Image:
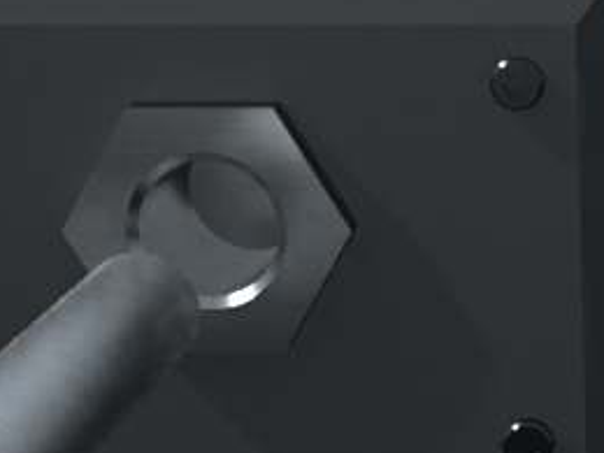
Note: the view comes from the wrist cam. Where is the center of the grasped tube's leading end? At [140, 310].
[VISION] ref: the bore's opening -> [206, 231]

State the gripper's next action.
Move the grasped tube 1 mm toward the top of the picture. Then guide it straight in.
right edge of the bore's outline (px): [276, 231]
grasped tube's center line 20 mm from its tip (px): [62, 388]
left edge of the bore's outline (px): [136, 231]
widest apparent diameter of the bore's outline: 143 px
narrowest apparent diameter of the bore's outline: 133 px
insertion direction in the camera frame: [0.00, -0.23, 0.97]
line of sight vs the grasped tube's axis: 22°
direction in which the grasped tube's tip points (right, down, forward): [0.00, -0.24, 0.97]
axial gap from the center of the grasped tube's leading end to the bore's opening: 21 mm
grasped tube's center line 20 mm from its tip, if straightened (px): [62, 386]
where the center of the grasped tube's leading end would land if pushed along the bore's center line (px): [208, 245]
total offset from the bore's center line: 1 mm
